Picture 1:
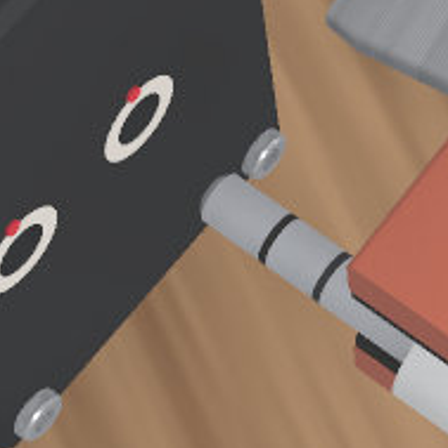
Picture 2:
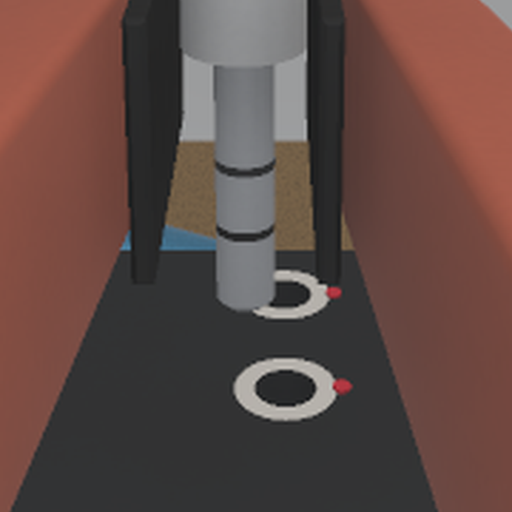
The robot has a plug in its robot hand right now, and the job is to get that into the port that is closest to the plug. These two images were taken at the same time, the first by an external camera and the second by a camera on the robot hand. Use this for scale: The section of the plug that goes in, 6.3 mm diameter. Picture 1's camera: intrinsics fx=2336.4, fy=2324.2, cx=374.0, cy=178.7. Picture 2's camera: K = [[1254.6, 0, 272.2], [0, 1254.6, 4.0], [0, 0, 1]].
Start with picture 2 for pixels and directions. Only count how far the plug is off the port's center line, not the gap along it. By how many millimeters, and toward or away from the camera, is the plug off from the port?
0.8 mm away from the camera.

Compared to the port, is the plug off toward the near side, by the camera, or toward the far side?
Toward the far side, 0.8 mm.
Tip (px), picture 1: [212, 192]
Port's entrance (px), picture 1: [139, 118]
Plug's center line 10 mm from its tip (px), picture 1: [283, 242]
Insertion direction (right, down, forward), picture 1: [-0.79, -0.55, 0.27]
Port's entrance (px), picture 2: [285, 388]
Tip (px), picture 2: [246, 301]
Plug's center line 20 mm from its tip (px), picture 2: [244, 134]
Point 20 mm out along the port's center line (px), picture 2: [286, 228]
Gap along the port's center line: 10.7 mm
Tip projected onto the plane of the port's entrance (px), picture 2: [246, 384]
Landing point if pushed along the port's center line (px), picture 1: [139, 140]
